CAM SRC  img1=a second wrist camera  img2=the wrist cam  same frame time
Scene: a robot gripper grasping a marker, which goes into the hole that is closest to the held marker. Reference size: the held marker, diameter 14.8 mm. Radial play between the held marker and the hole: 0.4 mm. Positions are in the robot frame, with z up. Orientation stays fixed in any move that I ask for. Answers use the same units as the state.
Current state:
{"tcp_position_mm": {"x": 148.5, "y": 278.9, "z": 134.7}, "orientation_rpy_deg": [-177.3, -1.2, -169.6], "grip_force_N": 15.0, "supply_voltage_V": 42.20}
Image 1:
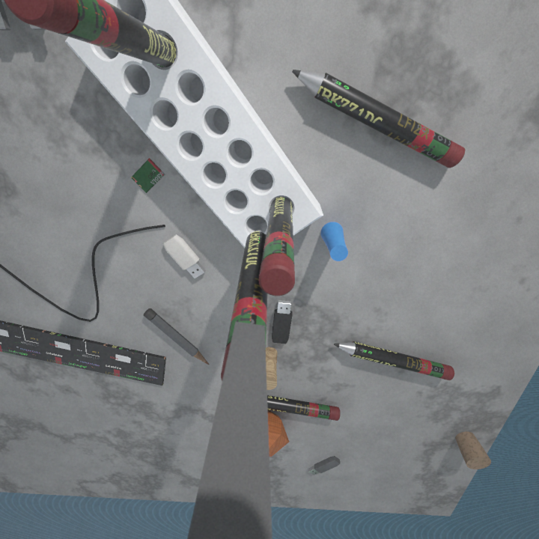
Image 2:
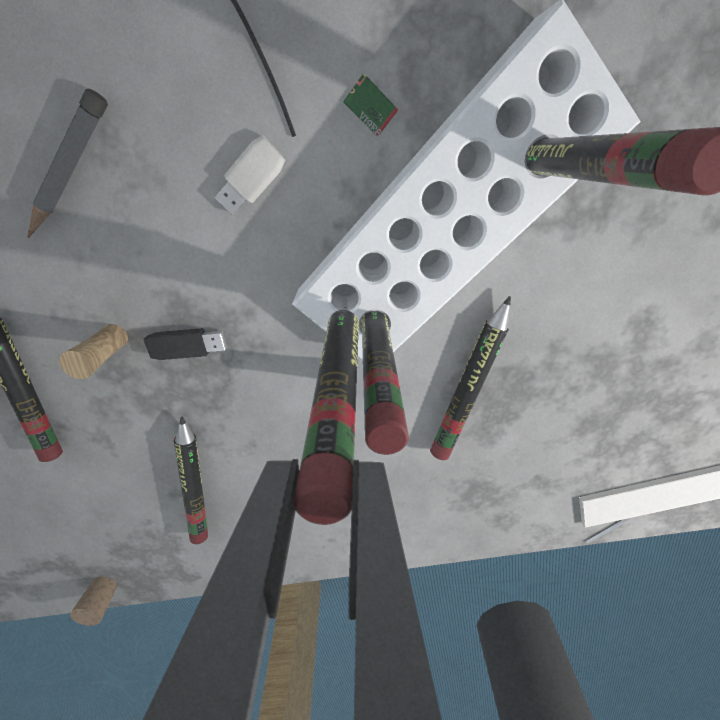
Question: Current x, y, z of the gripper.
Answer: {"x": 148.5, "y": 278.9, "z": 134.7}
